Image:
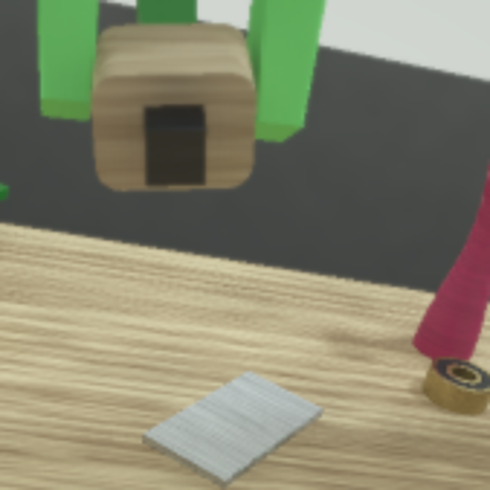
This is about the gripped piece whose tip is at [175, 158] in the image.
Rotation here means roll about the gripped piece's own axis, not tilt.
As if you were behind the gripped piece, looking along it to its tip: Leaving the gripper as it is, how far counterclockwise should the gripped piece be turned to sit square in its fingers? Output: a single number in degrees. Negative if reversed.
8.4

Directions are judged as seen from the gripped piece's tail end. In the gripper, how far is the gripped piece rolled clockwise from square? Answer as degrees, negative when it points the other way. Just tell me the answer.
8.4

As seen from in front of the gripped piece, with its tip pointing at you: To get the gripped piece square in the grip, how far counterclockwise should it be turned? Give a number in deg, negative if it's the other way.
-8.4

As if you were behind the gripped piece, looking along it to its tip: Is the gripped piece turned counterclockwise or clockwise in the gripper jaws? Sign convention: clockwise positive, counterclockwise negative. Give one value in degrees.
8.4
